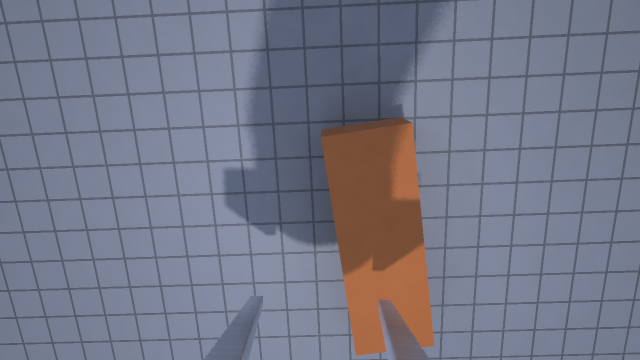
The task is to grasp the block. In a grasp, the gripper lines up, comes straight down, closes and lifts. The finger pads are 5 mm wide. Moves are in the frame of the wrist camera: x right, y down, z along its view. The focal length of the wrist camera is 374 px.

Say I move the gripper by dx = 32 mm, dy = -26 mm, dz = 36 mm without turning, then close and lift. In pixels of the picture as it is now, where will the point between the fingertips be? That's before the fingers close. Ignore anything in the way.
[378, 233]

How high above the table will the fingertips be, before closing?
12 mm

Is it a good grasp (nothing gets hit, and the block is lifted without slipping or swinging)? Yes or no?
Yes

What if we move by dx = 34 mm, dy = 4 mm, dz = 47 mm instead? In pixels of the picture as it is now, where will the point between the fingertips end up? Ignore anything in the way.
[379, 282]

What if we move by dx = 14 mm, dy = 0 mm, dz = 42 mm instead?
[344, 277]

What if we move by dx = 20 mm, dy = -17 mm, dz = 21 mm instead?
[360, 254]

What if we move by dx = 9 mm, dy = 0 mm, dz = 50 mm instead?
[335, 273]
